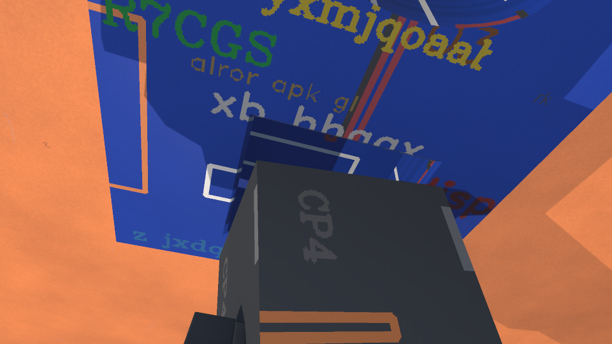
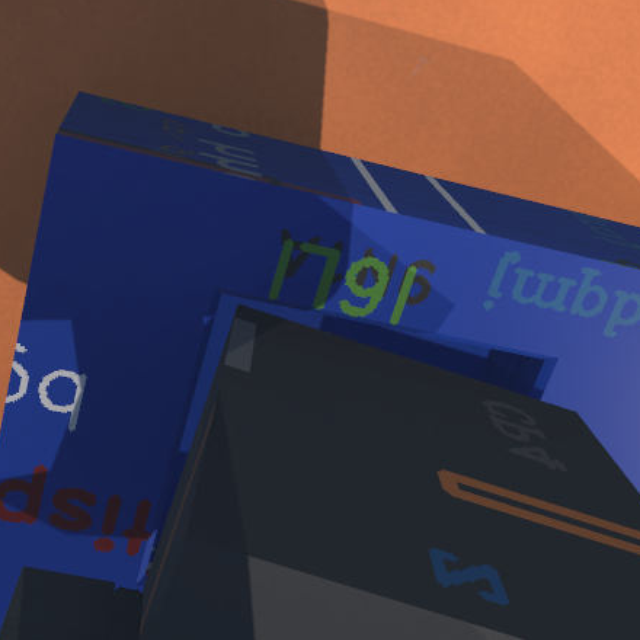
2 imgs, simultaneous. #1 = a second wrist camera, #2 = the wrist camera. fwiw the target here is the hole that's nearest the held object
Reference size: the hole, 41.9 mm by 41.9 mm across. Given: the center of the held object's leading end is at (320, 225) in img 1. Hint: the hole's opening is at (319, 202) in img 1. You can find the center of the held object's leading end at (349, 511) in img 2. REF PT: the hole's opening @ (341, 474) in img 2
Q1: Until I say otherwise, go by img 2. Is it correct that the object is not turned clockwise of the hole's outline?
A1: No
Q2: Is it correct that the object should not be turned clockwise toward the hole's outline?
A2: Yes
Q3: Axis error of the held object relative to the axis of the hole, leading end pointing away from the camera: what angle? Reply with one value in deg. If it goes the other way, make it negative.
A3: +10
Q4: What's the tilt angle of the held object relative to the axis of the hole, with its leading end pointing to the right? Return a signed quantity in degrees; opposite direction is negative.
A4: +5
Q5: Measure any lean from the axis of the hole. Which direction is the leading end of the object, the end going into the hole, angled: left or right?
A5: right
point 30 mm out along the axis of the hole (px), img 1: (318, 318)
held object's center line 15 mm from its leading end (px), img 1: (328, 286)
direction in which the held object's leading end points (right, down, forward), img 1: [-0.09, -0.80, 0.60]
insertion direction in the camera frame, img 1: [0.03, -0.70, 0.72]
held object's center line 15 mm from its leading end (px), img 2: (358, 589)
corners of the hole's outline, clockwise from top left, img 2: (221, 297), (548, 363), (438, 619), (144, 580)
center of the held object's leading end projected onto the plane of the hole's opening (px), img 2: (339, 475)
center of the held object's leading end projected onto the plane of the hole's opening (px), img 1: (320, 202)
